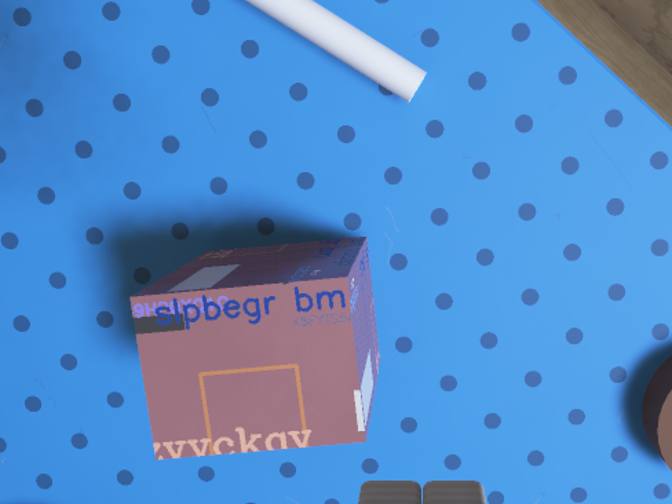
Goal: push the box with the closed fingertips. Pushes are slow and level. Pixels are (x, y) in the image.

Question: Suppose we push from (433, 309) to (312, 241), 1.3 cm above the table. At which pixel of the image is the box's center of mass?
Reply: (275, 333)

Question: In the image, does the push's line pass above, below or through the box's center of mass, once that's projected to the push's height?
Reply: Above it

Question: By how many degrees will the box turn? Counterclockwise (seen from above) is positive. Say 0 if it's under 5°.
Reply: 36
